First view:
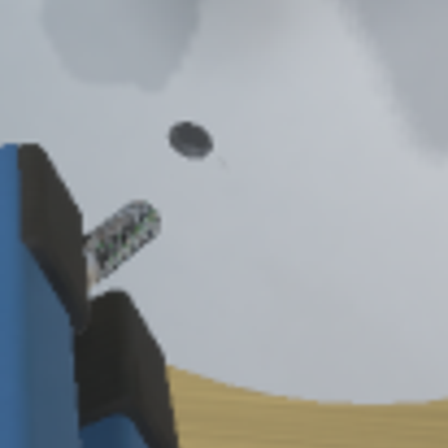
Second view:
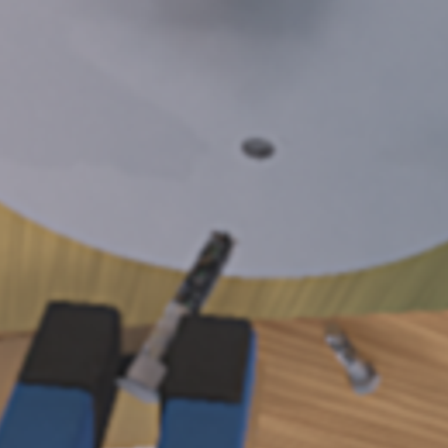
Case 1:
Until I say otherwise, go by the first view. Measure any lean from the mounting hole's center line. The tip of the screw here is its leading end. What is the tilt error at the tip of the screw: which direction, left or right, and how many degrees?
Right, 18°
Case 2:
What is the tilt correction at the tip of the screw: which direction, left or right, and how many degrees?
Left, 18°
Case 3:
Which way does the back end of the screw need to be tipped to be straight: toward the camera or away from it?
The back end needs to be tipped away from the camera.
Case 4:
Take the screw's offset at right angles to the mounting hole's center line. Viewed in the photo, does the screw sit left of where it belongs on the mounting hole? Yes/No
Yes
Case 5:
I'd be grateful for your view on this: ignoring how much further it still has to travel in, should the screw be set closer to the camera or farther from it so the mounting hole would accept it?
farther
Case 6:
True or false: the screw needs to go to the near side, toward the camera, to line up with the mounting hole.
False
